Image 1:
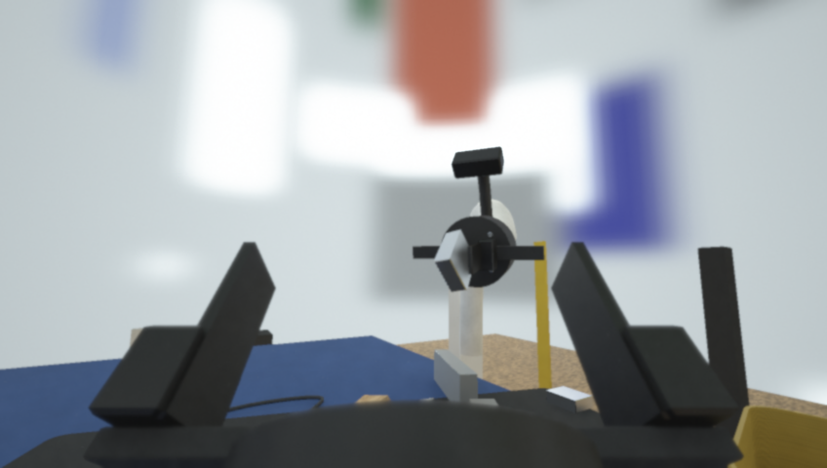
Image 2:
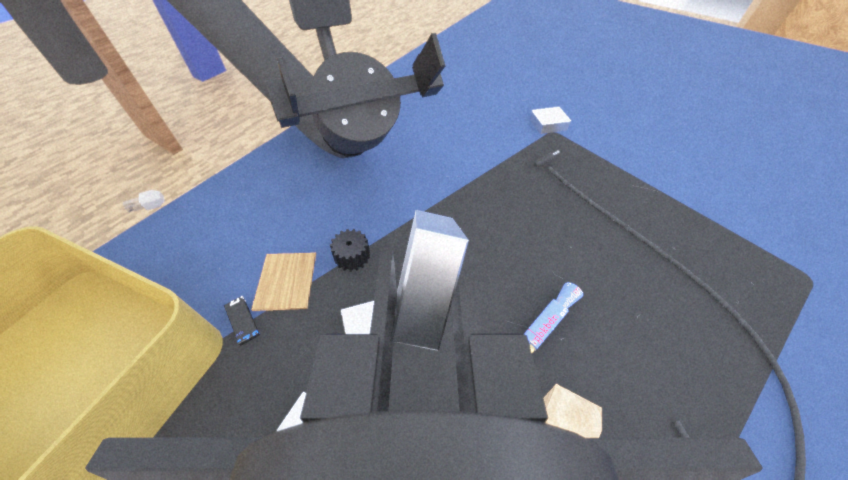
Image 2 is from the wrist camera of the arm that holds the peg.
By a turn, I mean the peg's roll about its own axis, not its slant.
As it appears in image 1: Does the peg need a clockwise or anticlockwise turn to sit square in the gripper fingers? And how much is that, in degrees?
13° clockwise
